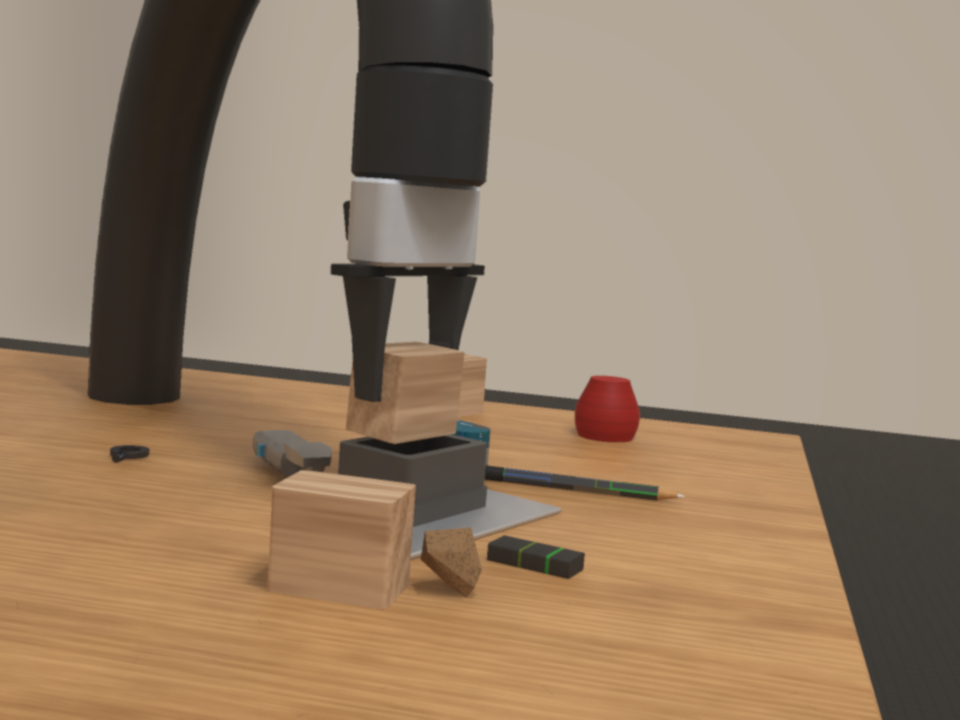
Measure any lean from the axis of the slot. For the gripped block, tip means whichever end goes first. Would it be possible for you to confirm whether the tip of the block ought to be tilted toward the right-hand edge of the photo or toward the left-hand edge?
It ought to be tilted toward the right-hand edge.
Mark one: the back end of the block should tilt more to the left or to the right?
left
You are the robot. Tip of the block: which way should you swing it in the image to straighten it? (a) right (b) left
a
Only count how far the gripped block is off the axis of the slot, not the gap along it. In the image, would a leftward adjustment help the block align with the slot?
No
